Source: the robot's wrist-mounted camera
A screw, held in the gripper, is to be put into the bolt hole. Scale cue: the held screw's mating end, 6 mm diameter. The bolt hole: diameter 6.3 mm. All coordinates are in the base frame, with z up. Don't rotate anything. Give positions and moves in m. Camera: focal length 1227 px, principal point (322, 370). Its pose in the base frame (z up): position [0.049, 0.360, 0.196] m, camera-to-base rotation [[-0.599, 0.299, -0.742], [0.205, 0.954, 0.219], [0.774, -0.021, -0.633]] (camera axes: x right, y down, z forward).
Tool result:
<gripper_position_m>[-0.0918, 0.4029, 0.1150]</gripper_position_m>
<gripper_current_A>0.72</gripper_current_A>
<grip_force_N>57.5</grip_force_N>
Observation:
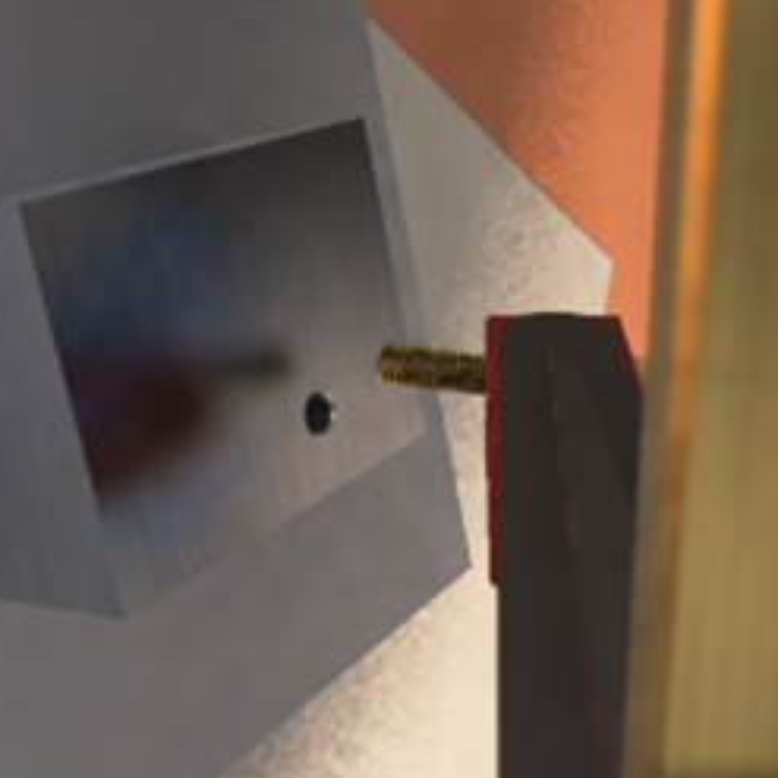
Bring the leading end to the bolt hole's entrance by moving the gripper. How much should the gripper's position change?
[0.0050, 0.0062, -0.0096]
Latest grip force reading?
57.5 N
